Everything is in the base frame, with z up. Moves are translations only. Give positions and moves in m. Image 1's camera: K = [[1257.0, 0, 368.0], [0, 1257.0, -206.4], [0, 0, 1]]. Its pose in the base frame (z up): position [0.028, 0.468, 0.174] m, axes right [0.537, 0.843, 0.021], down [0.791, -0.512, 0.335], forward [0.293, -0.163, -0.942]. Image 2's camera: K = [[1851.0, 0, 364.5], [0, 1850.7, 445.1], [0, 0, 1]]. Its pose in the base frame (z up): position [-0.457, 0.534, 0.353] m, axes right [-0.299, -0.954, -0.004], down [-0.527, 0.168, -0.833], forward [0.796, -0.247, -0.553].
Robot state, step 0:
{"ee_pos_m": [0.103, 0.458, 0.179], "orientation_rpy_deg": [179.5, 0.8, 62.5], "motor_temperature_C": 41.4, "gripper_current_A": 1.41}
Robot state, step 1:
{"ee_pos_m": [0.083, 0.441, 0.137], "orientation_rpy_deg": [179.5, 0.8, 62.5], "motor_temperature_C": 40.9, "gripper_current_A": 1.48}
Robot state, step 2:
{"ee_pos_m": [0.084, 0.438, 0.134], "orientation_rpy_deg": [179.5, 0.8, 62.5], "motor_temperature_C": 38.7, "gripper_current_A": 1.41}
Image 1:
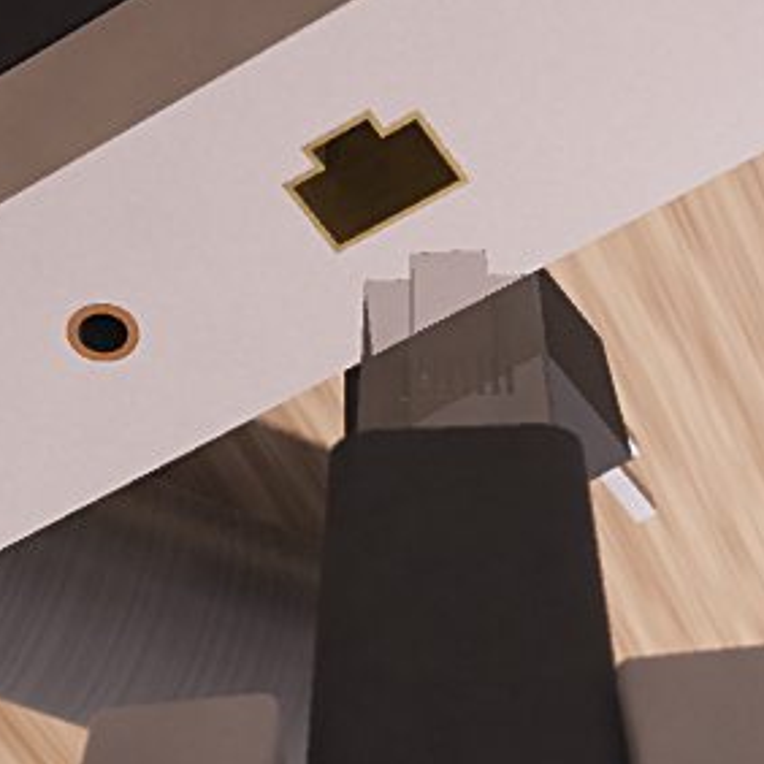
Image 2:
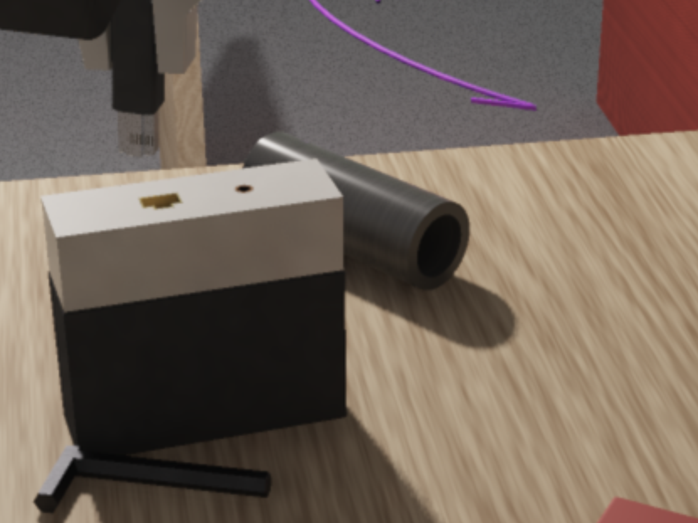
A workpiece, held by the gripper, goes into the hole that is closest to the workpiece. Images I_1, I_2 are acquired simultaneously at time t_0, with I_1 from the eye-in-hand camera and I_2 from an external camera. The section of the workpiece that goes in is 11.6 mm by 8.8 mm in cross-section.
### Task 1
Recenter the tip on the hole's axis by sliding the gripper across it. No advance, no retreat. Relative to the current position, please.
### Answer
[0.000, -0.006, 0.000]

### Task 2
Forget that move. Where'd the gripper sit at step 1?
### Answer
[0.083, 0.441, 0.137]

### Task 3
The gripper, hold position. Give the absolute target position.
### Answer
[0.084, 0.438, 0.134]
